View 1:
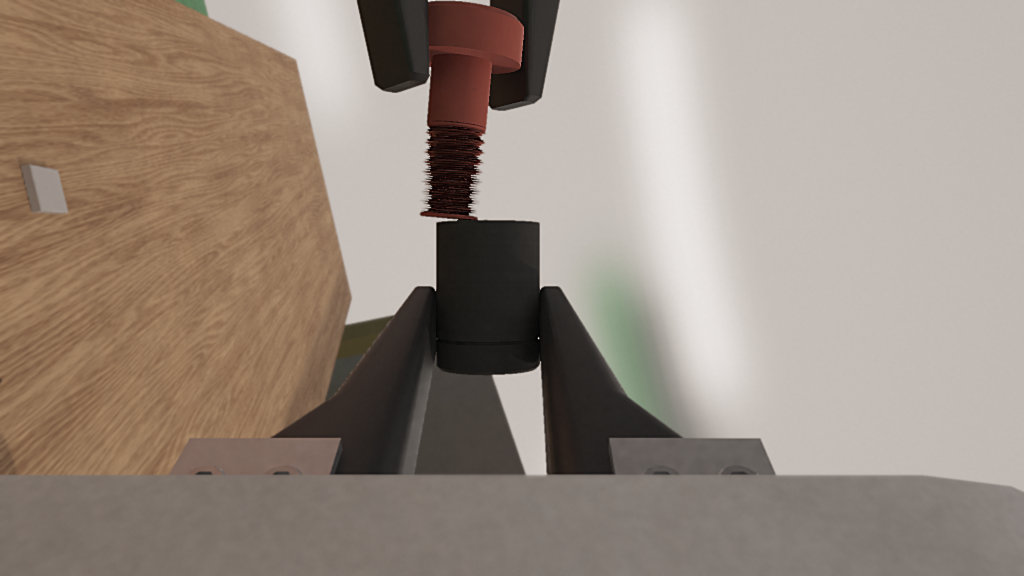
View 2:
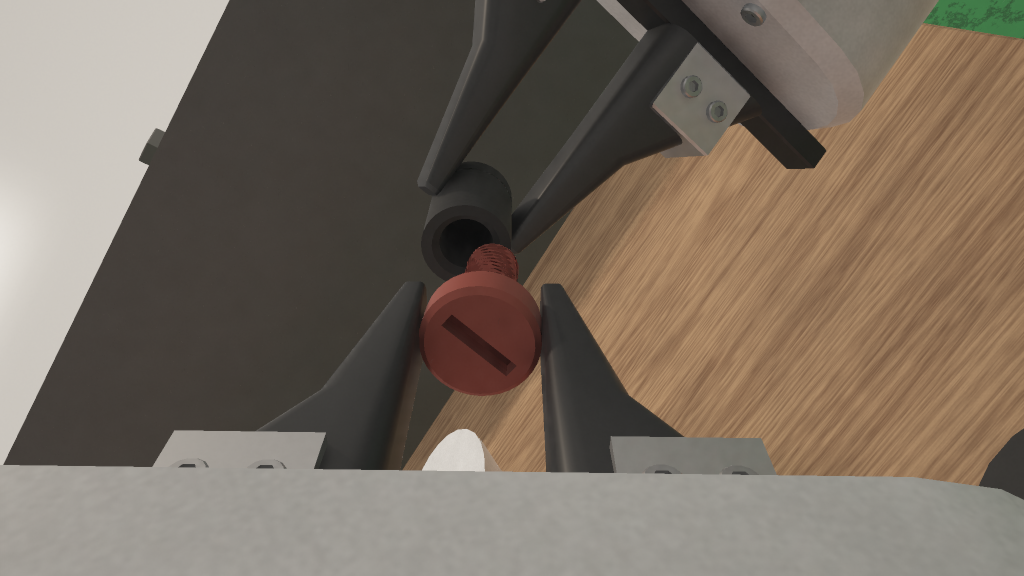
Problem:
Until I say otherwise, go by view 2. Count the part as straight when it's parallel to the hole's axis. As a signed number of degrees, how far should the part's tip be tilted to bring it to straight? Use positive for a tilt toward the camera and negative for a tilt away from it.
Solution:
+5°
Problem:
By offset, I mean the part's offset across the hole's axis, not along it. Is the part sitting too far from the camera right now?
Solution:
Yes
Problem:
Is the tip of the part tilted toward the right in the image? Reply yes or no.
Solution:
yes
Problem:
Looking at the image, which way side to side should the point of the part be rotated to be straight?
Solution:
Left
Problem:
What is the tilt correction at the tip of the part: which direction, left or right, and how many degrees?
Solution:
Left, 3°
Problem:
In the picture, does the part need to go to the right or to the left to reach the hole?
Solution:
It needs to go to the left.
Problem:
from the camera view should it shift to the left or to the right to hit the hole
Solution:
to the left
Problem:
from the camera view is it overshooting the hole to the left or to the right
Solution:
to the right
